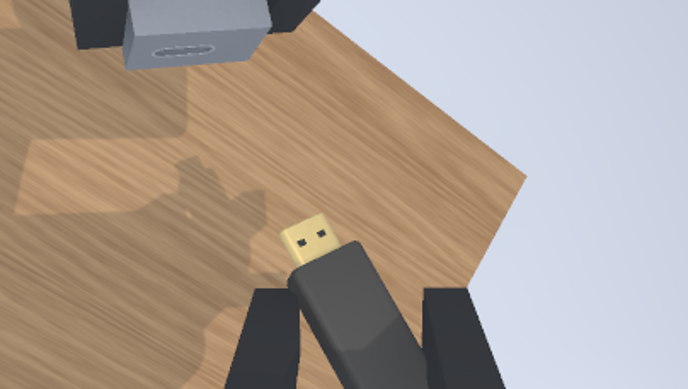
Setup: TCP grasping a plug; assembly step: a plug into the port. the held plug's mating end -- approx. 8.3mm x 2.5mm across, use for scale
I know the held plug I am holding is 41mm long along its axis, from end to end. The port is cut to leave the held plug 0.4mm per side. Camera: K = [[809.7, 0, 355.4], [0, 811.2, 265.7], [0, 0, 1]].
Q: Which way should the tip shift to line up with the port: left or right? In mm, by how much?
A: 13.1 mm left
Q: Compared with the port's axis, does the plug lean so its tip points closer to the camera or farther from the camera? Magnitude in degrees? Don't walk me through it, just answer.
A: 10.7° farther
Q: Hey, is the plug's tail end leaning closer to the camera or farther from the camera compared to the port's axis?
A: Closer
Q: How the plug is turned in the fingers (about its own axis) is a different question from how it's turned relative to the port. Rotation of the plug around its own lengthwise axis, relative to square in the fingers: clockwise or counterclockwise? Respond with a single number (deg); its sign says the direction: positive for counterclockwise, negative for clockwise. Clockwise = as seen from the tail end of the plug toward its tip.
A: -15.8
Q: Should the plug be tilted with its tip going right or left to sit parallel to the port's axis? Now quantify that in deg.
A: 17.8° right
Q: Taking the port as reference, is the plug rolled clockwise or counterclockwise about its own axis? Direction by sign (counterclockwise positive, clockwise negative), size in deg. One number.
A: 1.0
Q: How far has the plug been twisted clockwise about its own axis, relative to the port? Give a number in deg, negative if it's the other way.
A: -1.0
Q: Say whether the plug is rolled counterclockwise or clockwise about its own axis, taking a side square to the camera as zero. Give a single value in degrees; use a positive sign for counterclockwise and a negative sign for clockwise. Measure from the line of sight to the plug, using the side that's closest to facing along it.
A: -19.4
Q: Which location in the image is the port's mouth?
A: (183, 51)
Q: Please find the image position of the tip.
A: (300, 223)
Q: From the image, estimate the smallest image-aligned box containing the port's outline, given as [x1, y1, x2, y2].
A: [154, 46, 211, 56]
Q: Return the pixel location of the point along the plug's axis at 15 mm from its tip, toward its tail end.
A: (346, 304)
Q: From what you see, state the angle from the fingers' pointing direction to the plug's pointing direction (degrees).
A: 64.1
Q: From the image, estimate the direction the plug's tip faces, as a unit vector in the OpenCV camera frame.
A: [-0.49, -0.86, 0.16]
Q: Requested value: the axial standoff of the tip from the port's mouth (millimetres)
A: 30.0
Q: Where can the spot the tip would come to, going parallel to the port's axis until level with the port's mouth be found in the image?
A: (265, 39)
